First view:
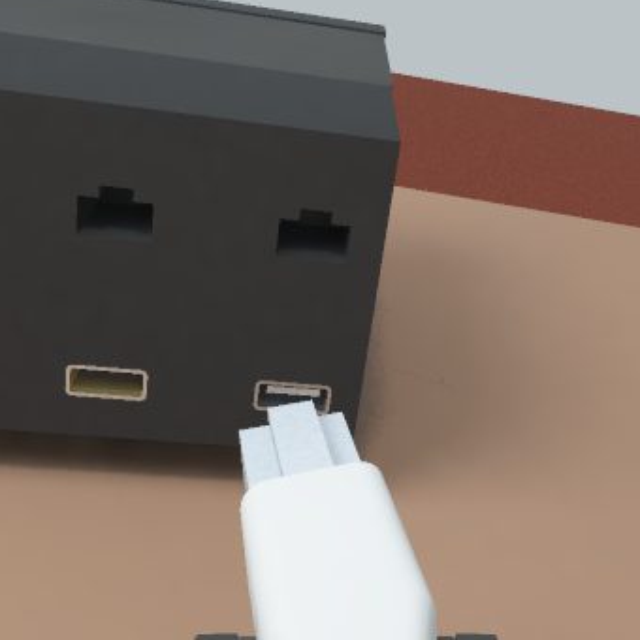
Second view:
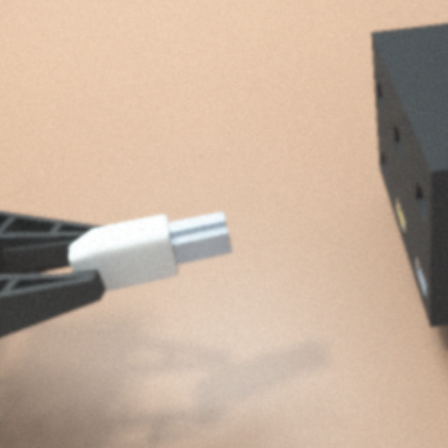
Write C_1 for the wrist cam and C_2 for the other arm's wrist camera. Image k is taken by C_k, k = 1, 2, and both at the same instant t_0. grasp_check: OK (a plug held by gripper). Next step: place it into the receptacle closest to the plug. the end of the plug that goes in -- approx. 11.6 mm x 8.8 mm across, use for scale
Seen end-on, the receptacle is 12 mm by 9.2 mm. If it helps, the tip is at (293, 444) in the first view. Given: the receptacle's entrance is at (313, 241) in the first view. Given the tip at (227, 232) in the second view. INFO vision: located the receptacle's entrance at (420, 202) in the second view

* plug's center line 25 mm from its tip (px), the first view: (334, 598)
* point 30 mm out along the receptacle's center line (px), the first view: (306, 327)
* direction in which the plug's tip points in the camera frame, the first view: [-0.31, -0.30, 0.90]
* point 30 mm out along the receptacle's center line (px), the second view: (319, 218)
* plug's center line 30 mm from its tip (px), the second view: (114, 257)
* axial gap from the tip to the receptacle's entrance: 56.1 mm
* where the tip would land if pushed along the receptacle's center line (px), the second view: (420, 202)
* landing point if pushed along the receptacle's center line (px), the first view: (310, 243)
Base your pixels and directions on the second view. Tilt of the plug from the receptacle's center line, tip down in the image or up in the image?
up
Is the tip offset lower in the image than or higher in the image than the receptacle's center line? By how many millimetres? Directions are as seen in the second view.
lower, 0.2 mm
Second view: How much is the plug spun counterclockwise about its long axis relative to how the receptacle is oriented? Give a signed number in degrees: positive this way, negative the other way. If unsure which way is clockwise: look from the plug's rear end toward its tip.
10.0
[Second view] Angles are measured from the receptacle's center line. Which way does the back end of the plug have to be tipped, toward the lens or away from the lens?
Away from the lens
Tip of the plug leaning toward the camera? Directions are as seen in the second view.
No
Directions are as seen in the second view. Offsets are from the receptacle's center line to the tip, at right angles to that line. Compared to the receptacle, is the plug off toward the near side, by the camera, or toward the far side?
Toward the far side, 0.7 mm.
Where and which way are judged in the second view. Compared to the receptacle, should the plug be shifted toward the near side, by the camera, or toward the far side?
Toward the near side, 0.7 mm.
